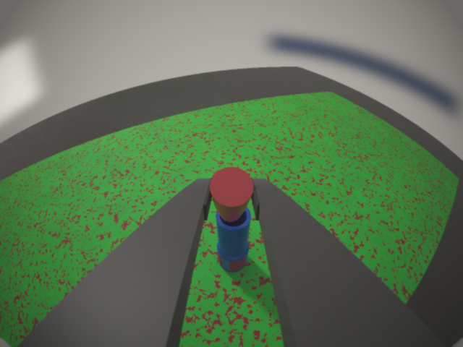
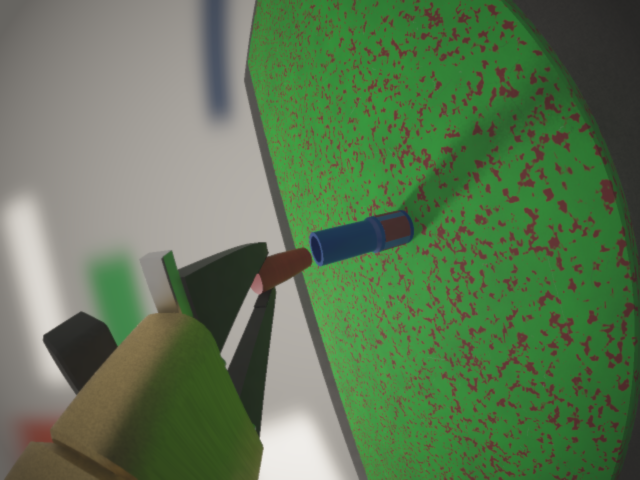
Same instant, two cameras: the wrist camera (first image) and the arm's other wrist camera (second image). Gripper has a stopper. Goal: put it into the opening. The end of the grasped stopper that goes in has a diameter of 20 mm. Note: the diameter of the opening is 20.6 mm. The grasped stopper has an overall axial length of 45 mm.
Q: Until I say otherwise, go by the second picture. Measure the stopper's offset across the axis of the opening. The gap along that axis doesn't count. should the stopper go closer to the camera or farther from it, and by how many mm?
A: farther from the camera, 3 mm
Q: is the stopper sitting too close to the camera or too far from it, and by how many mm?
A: too close to the camera, 3 mm
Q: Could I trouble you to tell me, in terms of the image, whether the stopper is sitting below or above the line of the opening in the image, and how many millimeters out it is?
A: Below, 4 mm
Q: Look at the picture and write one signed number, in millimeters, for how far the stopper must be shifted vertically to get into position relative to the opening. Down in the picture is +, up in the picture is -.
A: -4 mm
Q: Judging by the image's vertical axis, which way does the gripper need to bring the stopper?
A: Up
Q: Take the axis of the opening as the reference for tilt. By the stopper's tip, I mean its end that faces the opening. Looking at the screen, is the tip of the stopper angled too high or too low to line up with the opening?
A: Too high
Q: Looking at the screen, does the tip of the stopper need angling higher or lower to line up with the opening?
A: Lower
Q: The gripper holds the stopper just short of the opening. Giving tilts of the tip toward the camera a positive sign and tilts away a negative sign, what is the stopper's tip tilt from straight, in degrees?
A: -21°
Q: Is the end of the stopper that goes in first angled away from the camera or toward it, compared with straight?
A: away
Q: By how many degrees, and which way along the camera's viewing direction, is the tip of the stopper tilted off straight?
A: 21° away from the camera
